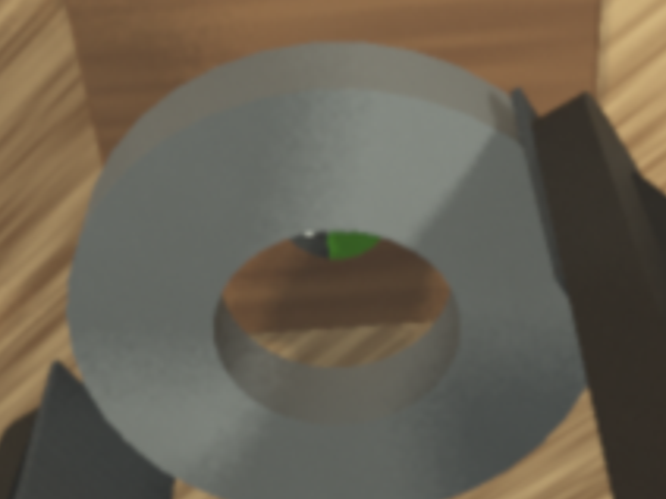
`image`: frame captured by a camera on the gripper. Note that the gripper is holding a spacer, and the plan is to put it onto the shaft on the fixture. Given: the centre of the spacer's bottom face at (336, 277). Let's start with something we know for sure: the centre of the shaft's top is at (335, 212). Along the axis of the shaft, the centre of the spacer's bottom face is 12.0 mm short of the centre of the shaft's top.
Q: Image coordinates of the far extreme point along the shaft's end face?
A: (335, 258)

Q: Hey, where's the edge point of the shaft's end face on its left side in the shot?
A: (279, 213)

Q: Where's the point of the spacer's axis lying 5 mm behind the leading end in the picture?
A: (336, 307)

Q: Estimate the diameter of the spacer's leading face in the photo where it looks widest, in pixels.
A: 510

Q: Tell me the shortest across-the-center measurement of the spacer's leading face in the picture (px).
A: 417

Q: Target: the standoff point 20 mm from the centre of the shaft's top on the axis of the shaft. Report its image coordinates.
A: (336, 326)

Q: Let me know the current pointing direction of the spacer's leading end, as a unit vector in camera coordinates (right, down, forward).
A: [0.00, -0.64, 0.77]

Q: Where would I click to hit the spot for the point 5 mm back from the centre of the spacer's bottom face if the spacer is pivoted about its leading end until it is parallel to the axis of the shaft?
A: (336, 307)

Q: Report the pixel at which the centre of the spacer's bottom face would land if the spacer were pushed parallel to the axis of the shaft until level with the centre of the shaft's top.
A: (335, 212)

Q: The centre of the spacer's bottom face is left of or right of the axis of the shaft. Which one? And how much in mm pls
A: 0 mm

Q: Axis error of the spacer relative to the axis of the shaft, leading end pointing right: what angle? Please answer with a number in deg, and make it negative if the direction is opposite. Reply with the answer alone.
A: 0
